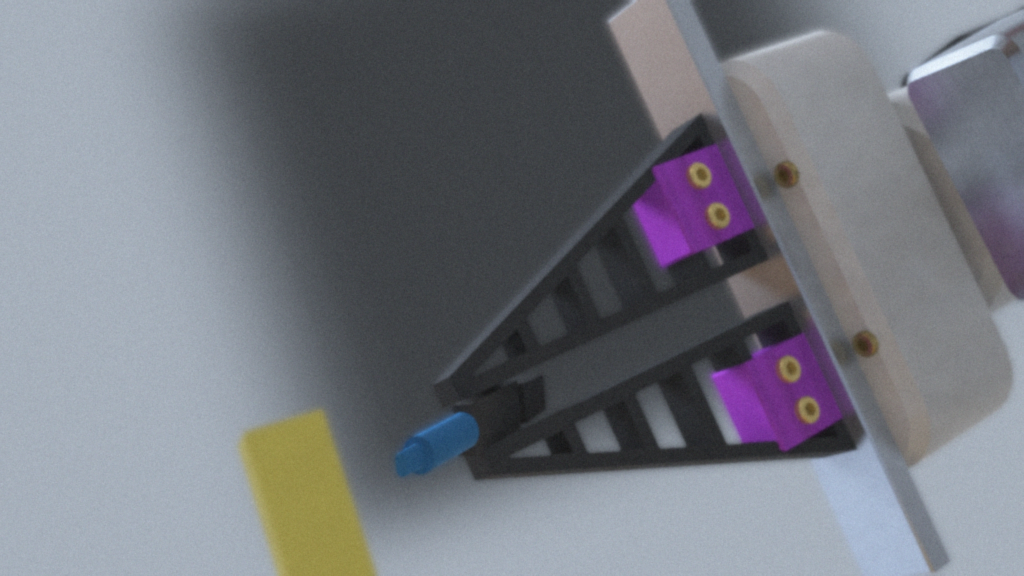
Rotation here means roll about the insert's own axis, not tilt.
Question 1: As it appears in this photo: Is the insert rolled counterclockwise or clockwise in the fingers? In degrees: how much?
Clockwise, 21°
